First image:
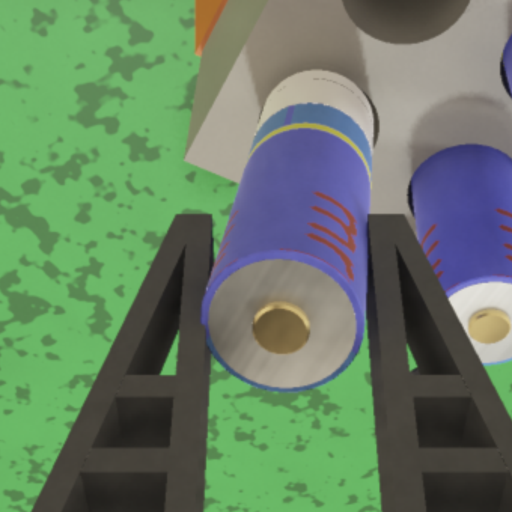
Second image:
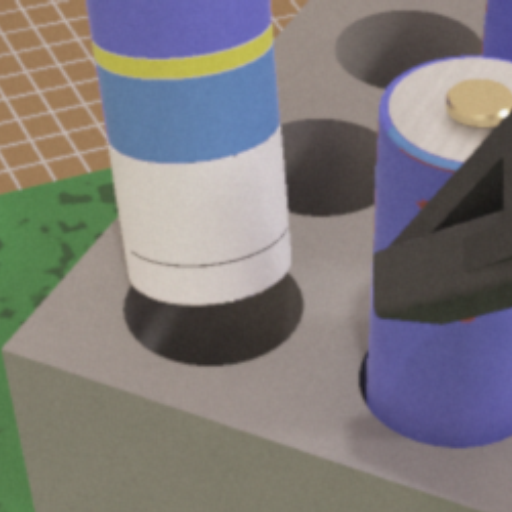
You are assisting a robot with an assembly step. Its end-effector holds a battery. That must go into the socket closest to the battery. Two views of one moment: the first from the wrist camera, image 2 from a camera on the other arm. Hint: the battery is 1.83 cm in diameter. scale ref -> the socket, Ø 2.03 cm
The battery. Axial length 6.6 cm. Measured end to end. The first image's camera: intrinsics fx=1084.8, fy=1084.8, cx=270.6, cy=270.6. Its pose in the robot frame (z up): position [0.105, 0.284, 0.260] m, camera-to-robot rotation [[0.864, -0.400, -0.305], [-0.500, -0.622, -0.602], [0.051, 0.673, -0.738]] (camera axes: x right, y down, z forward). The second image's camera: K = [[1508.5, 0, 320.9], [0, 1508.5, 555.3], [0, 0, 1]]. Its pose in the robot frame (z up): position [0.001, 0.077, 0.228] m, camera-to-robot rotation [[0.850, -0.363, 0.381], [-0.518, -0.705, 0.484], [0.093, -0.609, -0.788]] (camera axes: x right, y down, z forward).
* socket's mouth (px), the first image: [318, 128]
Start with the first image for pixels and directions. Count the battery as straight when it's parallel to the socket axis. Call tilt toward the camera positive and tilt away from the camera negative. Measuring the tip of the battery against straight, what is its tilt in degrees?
-12°
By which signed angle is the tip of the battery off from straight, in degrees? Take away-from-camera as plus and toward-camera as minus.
+12°
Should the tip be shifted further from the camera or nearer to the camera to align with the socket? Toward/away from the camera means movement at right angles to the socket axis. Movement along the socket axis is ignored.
further
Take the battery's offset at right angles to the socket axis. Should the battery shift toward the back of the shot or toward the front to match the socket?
Toward the back
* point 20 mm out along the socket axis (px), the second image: [204, 154]
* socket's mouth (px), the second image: [213, 305]
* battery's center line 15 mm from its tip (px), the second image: [195, 139]
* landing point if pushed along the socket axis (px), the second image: [211, 288]
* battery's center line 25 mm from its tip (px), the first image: [306, 183]
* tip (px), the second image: [210, 267]
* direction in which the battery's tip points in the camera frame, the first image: [0.10, -0.46, 0.88]
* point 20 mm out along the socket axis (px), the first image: [318, 199]
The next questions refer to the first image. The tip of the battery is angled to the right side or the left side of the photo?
It is angled to the right side.
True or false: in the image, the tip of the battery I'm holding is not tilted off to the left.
True
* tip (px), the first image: [317, 123]
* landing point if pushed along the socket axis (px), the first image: [317, 113]
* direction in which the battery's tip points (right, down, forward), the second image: [0.06, 0.79, 0.61]
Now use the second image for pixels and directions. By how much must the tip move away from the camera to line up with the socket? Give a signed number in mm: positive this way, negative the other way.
-2.8
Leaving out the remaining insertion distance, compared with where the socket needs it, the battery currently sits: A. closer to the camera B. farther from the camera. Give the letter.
B
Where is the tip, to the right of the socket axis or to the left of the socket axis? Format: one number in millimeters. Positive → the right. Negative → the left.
-0.1
